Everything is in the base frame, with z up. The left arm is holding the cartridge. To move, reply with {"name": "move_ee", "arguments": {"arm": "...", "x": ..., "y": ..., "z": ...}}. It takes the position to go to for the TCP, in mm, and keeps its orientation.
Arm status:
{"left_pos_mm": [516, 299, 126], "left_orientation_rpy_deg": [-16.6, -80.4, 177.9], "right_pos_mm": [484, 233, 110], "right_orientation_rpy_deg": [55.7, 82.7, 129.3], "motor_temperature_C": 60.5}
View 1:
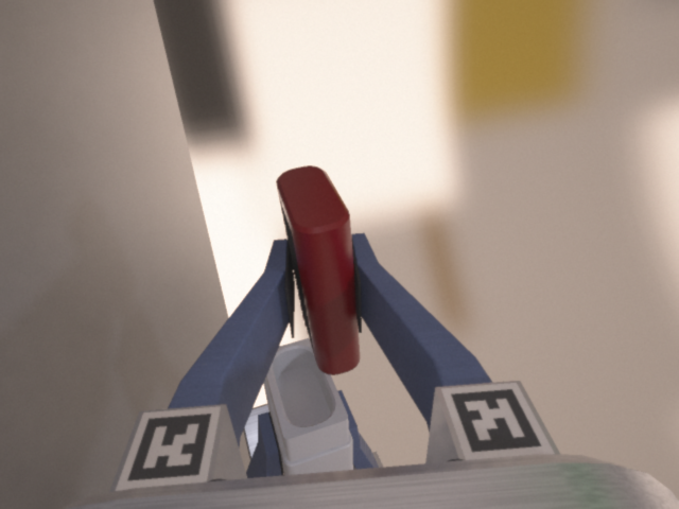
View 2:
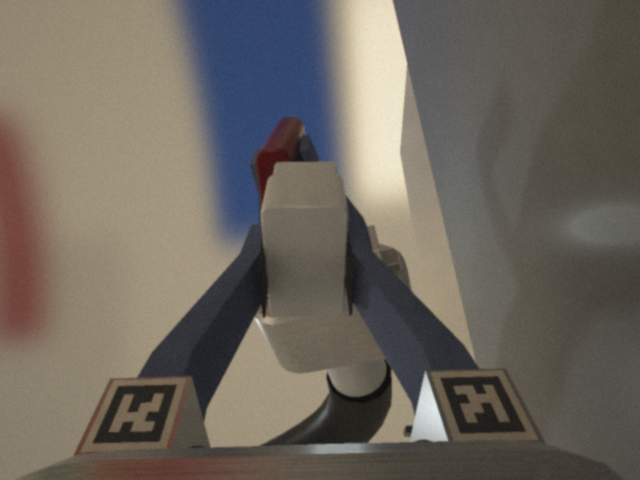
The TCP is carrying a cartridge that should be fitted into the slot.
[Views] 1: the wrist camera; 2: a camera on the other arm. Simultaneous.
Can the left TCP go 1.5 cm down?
{"name": "move_ee", "arguments": {"arm": "left", "x": 516, "y": 299, "z": 111}}
